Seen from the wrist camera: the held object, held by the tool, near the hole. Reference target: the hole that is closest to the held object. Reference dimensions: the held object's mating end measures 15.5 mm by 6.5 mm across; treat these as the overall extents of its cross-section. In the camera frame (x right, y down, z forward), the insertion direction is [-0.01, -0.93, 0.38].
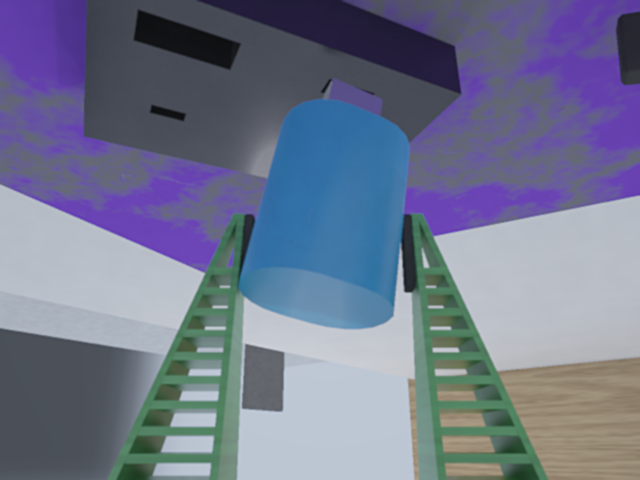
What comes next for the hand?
Swing the held object's back end 9 degrees right and 7 degrees away from the camera, pivoting on its tip. Turn it 3 degrees clockwise, as seen from its back end. Shift the held object 1.7 mm left and 9.5 mm away from the camera. Then guide it straight in.
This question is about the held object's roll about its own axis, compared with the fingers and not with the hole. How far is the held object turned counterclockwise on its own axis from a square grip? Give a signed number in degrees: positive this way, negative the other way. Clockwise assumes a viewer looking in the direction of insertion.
-22
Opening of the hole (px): (347, 93)
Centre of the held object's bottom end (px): (353, 95)
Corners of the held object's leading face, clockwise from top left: (334, 78), (381, 98), (371, 112), (325, 92)
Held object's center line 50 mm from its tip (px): (325, 247)
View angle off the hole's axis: 50 degrees
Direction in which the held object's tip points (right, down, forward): [0.16, -0.87, 0.47]
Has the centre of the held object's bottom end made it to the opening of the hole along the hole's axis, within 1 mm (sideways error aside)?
No
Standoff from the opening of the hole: 9.0 mm
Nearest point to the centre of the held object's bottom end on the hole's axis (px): (348, 116)
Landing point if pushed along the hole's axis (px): (352, 70)
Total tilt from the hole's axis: 11 degrees
